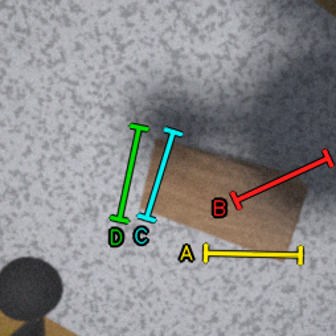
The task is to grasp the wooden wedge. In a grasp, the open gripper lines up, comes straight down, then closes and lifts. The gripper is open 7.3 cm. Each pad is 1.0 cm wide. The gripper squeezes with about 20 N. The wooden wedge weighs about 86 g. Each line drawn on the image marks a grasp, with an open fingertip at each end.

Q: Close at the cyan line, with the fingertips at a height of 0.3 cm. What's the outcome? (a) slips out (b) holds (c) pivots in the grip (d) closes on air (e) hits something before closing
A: b
